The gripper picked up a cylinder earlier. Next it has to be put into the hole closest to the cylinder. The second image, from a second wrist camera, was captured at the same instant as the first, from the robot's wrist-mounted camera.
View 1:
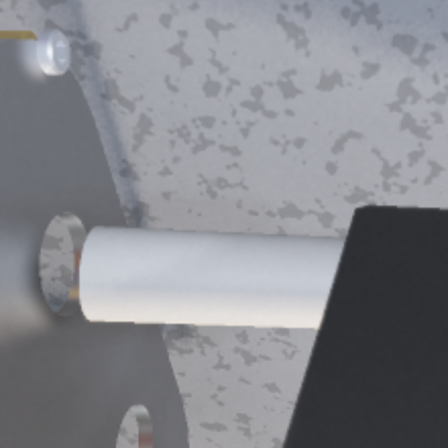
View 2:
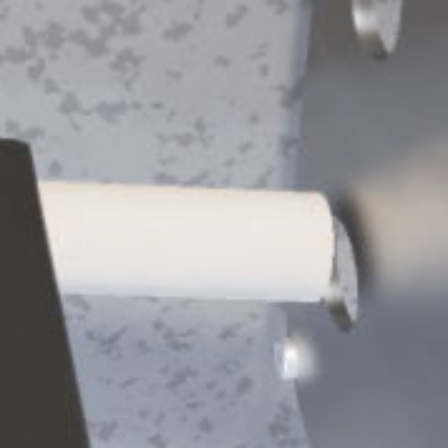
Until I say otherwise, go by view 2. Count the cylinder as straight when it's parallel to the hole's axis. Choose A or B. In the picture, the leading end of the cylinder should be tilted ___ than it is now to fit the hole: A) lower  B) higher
B
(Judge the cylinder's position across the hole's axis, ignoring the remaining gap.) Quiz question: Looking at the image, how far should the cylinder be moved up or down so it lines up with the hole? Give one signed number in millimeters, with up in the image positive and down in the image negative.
-3.0 mm
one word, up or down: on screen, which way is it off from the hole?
up
